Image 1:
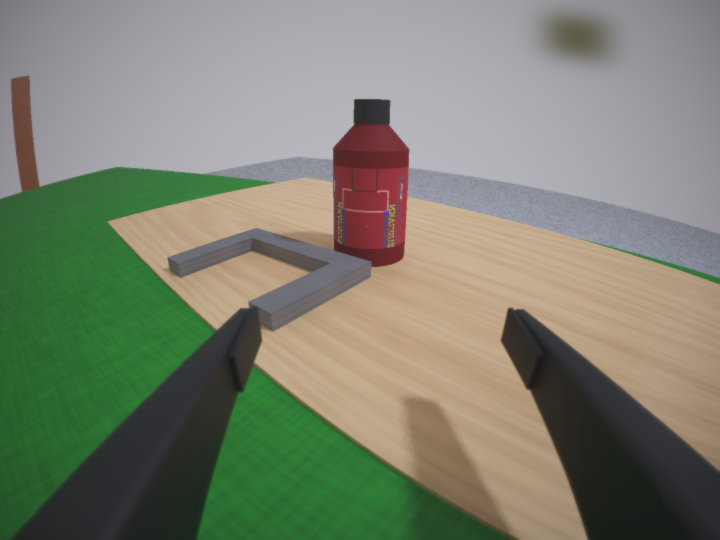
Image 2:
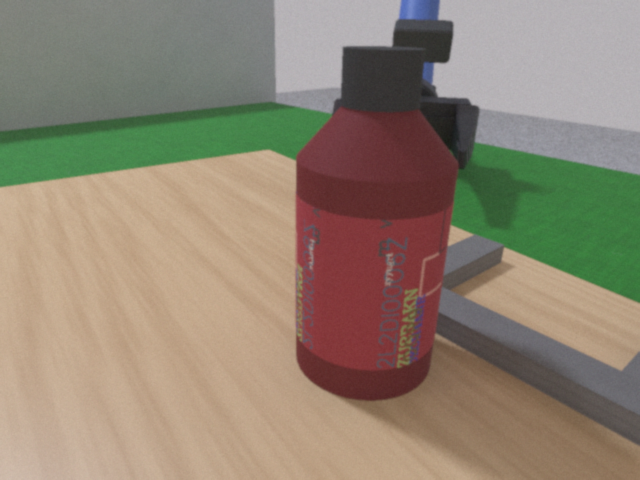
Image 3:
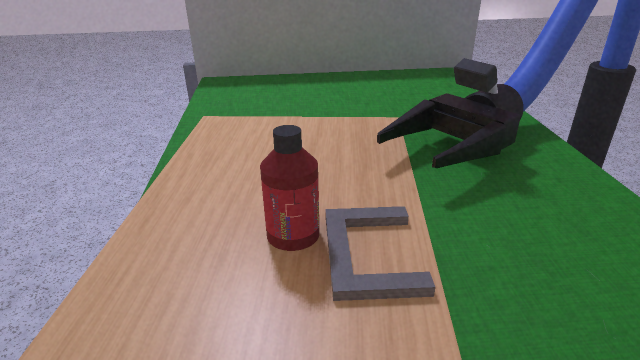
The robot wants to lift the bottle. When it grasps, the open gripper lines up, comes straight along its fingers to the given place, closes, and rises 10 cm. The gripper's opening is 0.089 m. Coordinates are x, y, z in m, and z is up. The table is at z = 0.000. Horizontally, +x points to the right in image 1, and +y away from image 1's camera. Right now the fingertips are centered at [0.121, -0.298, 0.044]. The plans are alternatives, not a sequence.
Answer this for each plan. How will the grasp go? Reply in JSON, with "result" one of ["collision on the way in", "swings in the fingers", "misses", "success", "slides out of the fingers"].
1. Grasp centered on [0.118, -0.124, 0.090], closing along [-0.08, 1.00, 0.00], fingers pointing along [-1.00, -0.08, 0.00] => {"result": "success"}
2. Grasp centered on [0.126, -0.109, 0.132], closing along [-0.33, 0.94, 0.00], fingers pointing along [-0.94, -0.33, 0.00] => {"result": "slides out of the fingers"}
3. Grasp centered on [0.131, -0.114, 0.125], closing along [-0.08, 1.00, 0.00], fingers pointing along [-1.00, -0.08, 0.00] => {"result": "slides out of the fingers"}
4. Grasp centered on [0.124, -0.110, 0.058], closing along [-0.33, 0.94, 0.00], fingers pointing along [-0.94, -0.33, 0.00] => {"result": "success"}
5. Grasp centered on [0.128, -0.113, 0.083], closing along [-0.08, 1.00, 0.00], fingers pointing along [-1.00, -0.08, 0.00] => {"result": "success"}
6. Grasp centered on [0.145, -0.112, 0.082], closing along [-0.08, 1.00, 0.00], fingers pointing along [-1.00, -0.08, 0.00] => {"result": "slides out of the fingers"}
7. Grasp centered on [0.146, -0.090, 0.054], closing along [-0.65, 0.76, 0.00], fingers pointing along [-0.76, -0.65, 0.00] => {"result": "misses"}
